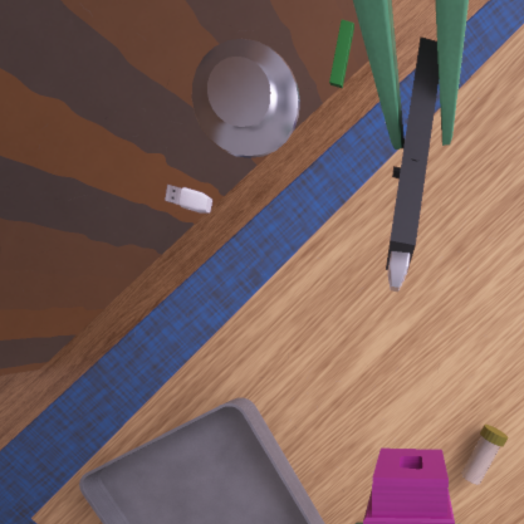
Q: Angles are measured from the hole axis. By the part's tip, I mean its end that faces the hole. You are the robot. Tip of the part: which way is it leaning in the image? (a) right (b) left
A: b

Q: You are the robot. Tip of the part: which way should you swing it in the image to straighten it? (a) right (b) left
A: a

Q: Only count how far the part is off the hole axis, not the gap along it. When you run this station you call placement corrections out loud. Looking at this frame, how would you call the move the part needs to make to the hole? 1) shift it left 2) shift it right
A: 2

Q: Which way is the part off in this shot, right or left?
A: It's off to the left.

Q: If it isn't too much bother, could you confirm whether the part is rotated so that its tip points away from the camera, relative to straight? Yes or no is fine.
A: No

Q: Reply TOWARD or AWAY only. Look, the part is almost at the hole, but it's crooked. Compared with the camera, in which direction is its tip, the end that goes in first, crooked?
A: TOWARD

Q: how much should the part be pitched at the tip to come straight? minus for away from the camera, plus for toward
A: -14°

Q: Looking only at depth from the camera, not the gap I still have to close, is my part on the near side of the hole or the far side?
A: It's on the far side.

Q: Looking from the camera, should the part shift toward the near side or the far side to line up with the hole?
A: Near side
